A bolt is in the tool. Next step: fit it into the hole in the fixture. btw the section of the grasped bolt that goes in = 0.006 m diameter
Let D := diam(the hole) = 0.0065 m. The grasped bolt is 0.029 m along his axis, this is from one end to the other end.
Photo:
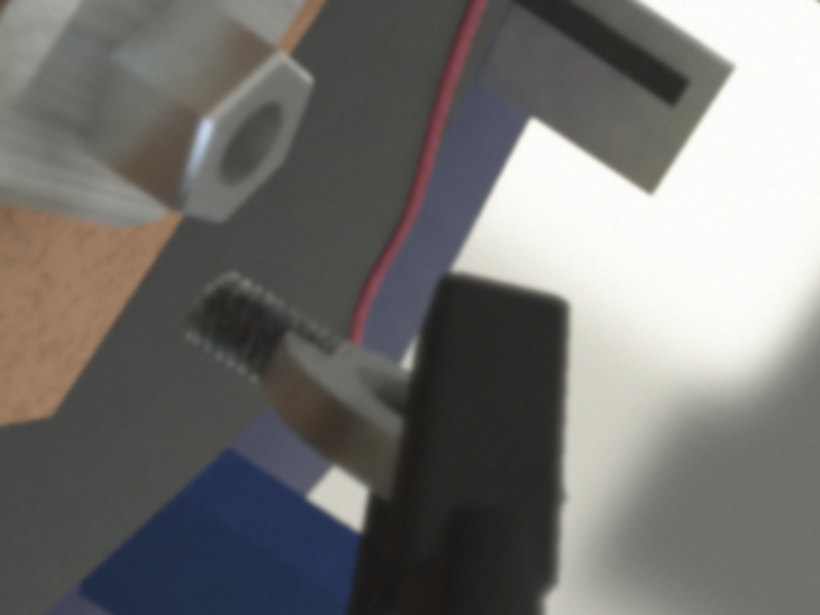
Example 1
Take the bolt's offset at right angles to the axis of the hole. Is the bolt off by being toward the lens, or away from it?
Away from the lens, 7.7 mm.

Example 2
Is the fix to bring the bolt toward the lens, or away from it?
Toward the lens, 7.7 mm.

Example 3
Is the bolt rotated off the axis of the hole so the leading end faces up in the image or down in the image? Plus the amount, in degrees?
down, 1.2°

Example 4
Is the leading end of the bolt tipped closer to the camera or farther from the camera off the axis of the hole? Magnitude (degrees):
farther, 1.0°

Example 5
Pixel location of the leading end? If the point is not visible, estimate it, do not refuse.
(210, 304)

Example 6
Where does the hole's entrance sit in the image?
(251, 144)

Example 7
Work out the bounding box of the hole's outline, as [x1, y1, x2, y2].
[218, 101, 283, 187]

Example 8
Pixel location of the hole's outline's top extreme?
(281, 104)

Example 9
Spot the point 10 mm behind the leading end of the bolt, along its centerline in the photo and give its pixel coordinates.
(328, 378)

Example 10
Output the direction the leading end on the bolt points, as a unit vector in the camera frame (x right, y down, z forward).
[-0.85, -0.53, -0.01]

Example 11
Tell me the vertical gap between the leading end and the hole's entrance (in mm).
1.3 mm

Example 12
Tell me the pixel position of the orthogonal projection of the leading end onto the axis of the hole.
(268, 155)

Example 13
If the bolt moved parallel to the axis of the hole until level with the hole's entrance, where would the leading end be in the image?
(194, 294)
